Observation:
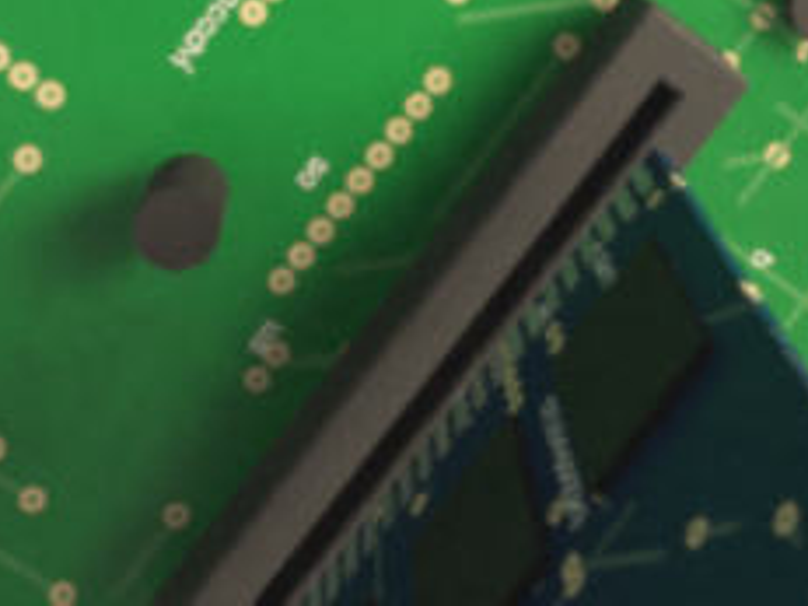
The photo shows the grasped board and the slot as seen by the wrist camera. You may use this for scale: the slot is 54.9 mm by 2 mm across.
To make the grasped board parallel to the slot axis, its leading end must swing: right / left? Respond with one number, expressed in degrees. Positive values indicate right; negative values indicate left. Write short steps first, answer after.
Leading end at (420, 462)
10 mm back along its center line: (429, 561)
If it were straight, that would be at (429, 561)
The difference has a component of 0.3 px right
At about 16.37 px/mm, that's 0.3 / 16.37 = 0.0 mm
Its tail end leans asin(0.0 / 10) = 0° that way
Final answer: 0
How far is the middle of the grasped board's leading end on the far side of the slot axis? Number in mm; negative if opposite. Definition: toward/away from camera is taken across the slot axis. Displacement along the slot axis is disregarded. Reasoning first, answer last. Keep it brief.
Leading end at (420, 462), slot at (444, 378)
Gap along the axis ≈ 6.9 mm
Pushed straight in, it lands at (415, 405)
Its miss has a component of 21.6 px away from the camera
Scale that way ≈ 12.74 px/mm
Offset = 21.6 / 12.74 = 1.7 mm
Final answer: 1.7
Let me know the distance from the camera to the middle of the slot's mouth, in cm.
10.7 cm
